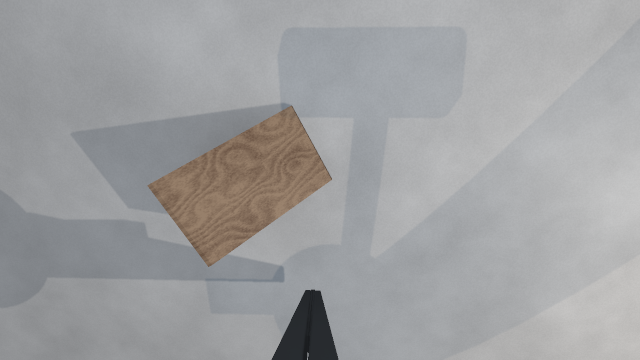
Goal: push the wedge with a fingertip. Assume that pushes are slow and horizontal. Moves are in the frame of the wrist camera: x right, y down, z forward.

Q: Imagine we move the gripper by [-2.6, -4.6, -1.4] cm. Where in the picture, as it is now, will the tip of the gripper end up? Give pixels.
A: [258, 213]

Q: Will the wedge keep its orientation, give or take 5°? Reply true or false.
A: true
